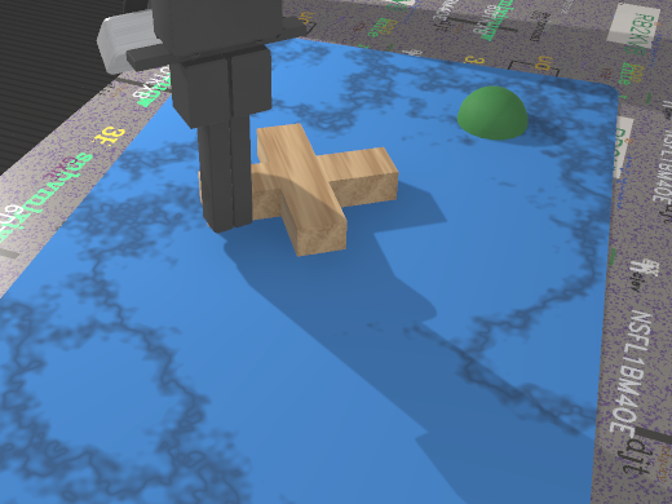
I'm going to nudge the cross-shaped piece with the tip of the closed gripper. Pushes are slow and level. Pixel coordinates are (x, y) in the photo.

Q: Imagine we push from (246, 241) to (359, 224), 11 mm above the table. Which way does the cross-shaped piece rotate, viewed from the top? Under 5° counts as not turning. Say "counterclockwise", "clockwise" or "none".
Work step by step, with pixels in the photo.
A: In the photo, it goes mostly right.
The center of mass is at (298, 185).
The push's line passes below the center of mass.
Pushing right, below the center of mass, turns it counterclockwise.
Answer: counterclockwise
